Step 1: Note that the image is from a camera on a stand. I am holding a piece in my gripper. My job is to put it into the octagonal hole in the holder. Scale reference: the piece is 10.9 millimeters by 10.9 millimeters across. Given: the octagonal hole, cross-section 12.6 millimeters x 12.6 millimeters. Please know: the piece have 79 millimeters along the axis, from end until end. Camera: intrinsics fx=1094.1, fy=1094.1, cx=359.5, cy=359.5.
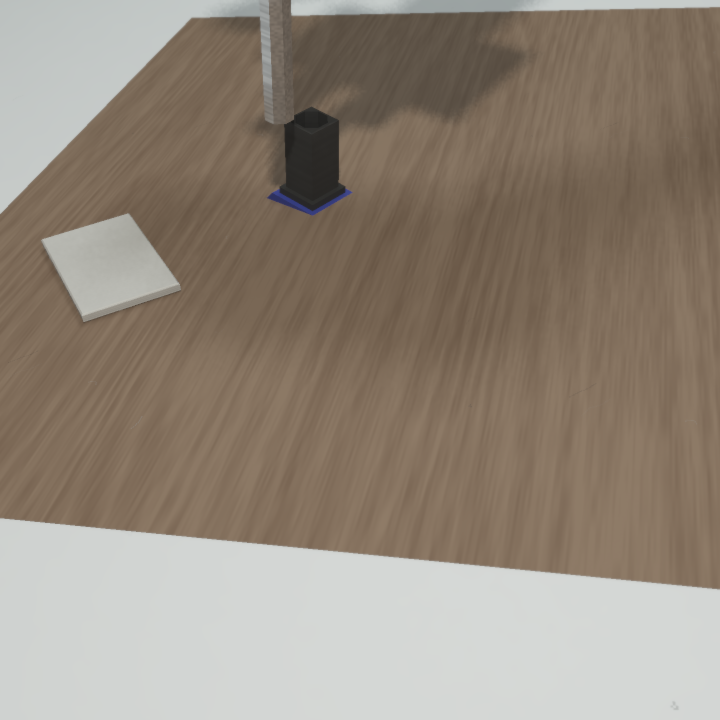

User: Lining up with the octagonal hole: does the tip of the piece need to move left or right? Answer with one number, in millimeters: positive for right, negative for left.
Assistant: 12

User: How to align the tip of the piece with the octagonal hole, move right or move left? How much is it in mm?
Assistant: right, 12 mm

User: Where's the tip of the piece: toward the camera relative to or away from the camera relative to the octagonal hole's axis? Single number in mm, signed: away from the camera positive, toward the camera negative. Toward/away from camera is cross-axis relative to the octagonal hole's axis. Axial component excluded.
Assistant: -11

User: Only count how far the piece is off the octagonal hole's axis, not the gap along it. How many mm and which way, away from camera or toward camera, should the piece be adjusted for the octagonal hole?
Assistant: 11 mm away from the camera.
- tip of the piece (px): (279, 116)
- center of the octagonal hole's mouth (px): (311, 119)
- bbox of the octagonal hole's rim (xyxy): [295, 111, 327, 127]
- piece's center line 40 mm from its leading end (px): (275, 15)
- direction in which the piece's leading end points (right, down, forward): [-0.02, 0.74, 0.67]
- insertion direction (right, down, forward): [-0.02, 0.74, 0.67]
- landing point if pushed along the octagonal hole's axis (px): (279, 134)
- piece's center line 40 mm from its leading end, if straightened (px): (275, 15)
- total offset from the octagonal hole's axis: 16 mm
